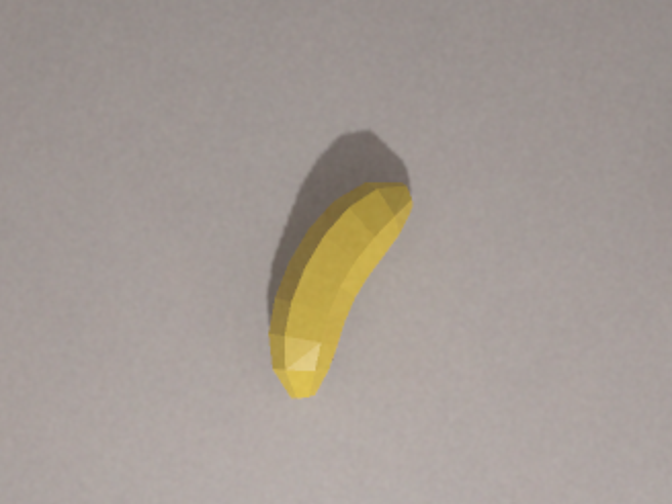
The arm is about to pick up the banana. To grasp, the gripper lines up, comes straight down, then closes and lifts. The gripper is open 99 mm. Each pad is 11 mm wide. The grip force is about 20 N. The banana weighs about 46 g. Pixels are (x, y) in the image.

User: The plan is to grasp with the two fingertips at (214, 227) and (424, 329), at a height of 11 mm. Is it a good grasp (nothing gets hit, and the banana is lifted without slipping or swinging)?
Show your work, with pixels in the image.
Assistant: Way in: clear.
The fingers overlap it by 17 mm from their tips.
Width at the pads: 31 mm
Once gripped, the pads press on it head-on.
Weight: about 46 g
Center of mass: (329, 284), 3 mm horizontally from the middle of where it's gripped
The pads can hold that.
Answer: Yes.
